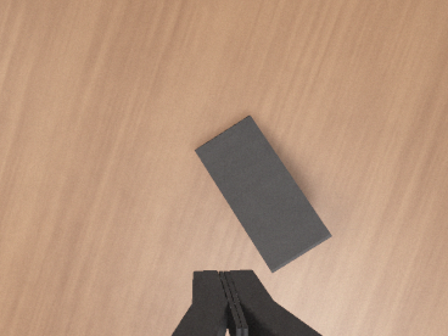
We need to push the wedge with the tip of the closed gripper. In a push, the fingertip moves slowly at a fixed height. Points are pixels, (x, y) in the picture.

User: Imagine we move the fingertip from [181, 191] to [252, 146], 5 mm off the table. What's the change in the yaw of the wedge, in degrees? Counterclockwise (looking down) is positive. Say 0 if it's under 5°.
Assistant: -44
